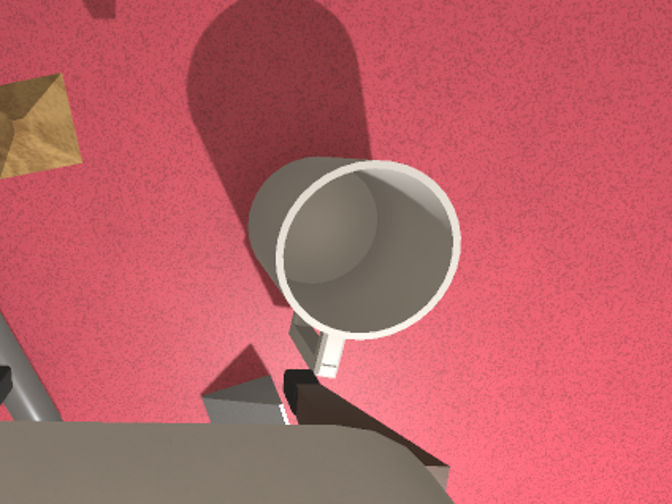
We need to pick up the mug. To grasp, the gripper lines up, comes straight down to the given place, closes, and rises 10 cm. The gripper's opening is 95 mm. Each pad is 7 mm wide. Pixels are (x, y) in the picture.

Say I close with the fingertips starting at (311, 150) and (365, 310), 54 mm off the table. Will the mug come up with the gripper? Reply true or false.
true
